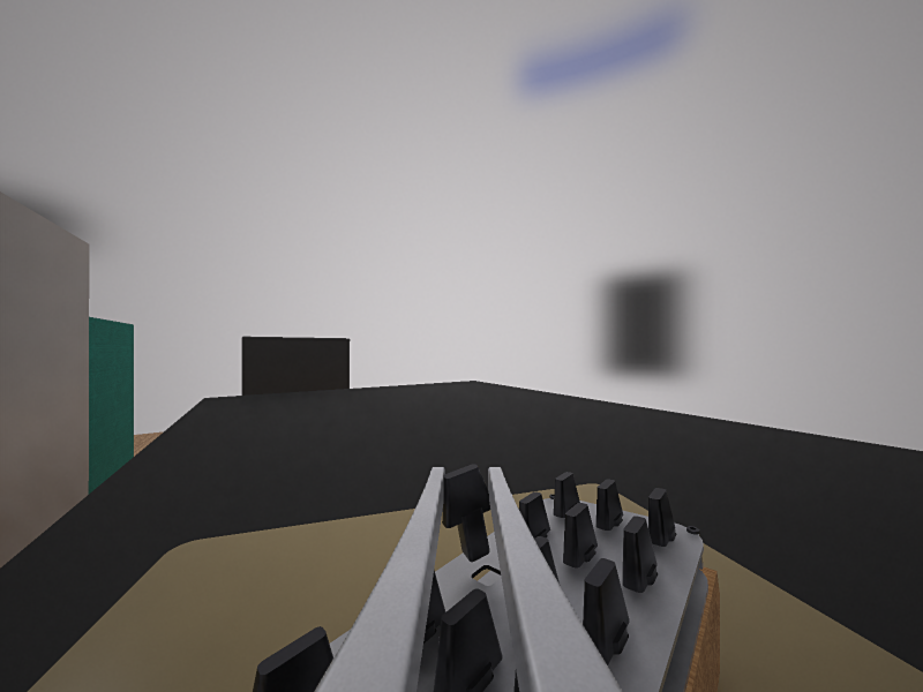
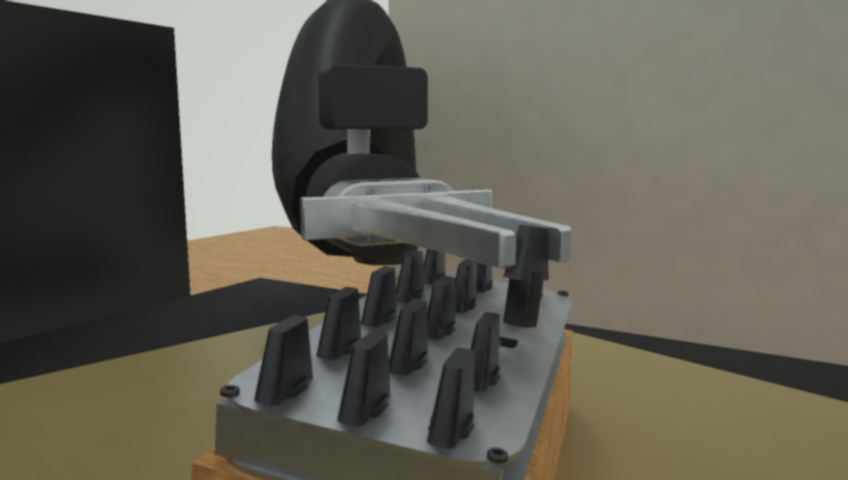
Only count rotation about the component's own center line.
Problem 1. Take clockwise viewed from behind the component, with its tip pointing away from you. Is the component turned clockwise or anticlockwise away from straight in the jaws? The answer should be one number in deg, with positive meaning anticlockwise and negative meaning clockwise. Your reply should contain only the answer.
+25
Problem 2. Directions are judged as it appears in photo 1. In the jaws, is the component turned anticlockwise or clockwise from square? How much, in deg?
anticlockwise, 25 deg
